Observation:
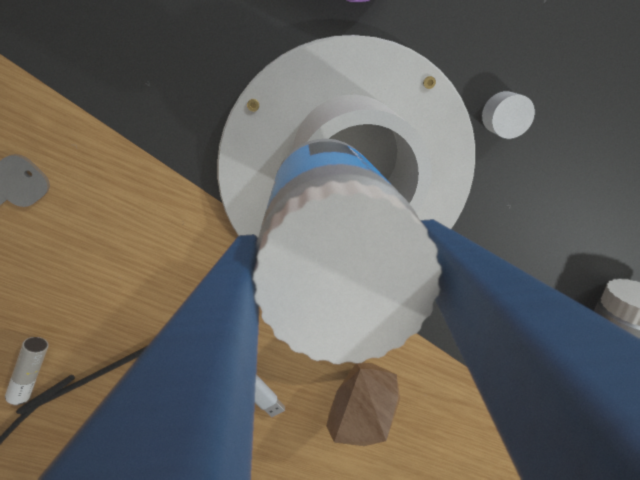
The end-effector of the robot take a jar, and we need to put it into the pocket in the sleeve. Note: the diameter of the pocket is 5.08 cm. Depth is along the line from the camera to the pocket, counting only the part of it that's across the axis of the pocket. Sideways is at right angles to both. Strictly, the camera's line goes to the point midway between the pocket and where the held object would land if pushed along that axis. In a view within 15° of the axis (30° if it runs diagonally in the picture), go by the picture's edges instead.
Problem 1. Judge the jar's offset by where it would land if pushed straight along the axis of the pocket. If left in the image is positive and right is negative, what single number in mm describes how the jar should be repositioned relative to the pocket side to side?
-17 mm

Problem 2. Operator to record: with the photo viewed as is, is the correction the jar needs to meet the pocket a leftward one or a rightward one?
Rightward

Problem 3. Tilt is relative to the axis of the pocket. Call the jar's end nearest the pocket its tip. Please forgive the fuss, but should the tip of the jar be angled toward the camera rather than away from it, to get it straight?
Yes

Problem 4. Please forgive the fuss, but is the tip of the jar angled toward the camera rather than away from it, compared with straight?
No

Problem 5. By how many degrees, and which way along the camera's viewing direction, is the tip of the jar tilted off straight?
8° away from the camera

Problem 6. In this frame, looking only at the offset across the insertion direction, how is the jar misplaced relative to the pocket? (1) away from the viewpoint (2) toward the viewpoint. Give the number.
2

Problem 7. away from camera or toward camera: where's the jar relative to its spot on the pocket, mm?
toward camera, 9 mm
